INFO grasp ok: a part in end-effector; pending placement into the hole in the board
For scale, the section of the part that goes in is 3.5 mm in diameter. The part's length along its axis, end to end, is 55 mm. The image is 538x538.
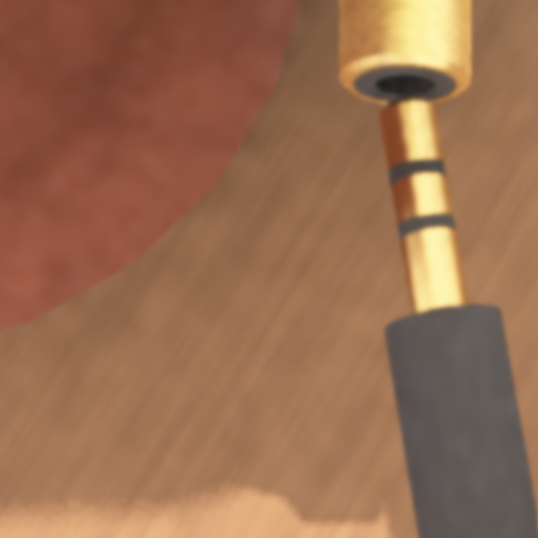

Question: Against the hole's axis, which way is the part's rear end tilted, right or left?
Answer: right

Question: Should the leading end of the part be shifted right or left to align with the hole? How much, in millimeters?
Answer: 0.0 mm

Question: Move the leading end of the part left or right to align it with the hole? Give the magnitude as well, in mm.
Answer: 0.0 mm
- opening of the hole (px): [405, 84]
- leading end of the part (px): [405, 104]
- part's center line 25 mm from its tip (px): [473, 498]
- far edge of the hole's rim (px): [405, 95]
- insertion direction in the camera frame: [-0.01, -0.98, 0.20]
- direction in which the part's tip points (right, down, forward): [-0.17, -0.97, 0.19]
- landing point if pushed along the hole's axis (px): [405, 84]
